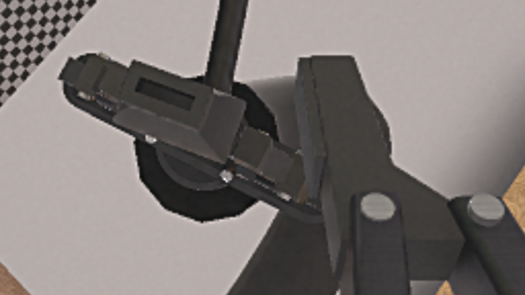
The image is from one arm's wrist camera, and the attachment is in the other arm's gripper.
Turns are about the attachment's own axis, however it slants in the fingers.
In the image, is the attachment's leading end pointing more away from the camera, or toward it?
Toward
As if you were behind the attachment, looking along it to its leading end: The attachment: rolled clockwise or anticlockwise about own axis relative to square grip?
Clockwise
